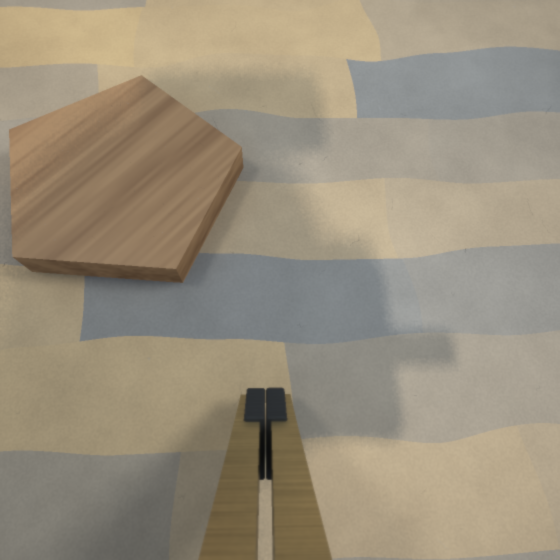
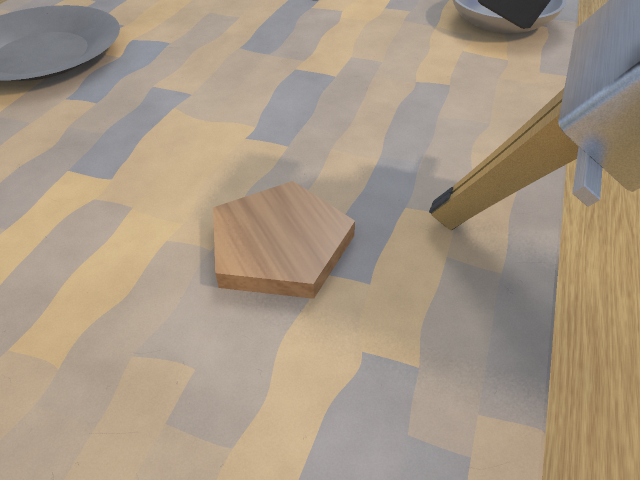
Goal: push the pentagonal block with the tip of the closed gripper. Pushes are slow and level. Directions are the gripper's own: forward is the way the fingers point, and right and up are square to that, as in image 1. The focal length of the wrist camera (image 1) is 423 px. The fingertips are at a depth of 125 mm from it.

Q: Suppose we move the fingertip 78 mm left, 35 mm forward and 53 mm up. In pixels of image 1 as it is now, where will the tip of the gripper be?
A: (39, 224)

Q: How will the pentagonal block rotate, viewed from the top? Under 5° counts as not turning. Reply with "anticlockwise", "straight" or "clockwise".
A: clockwise

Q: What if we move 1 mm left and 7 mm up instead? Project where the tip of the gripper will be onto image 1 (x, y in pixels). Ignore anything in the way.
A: (261, 395)

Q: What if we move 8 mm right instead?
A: (292, 415)
